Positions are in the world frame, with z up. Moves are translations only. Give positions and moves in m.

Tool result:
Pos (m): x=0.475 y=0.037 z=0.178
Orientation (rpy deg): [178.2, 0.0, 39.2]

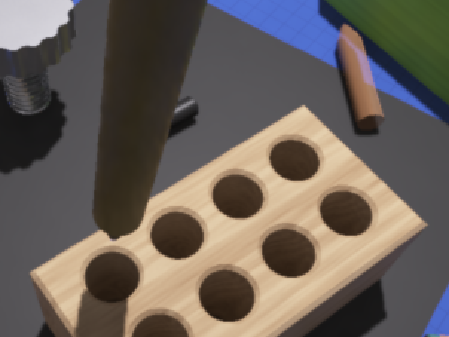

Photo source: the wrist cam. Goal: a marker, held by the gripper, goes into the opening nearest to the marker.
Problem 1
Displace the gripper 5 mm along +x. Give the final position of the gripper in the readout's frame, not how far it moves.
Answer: x=0.480 y=0.037 z=0.178
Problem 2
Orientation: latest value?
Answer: [178.2, 0.0, 39.2]
